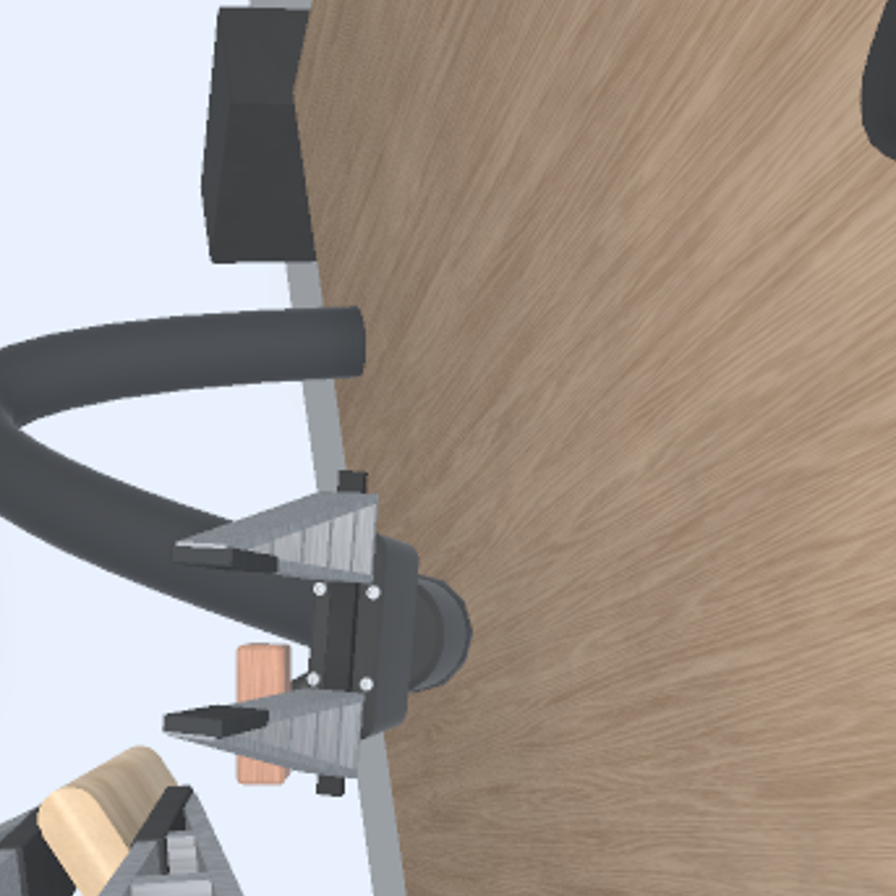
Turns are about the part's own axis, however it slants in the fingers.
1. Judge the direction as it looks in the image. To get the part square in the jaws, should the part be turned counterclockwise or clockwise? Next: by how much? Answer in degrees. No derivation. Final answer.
clockwise, 28 degrees
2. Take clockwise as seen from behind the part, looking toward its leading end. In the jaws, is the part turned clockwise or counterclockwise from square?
counterclockwise
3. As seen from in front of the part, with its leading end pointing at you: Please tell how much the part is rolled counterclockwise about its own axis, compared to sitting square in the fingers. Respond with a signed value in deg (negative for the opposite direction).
-28
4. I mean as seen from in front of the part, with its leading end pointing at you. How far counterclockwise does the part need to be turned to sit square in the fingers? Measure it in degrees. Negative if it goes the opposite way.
28
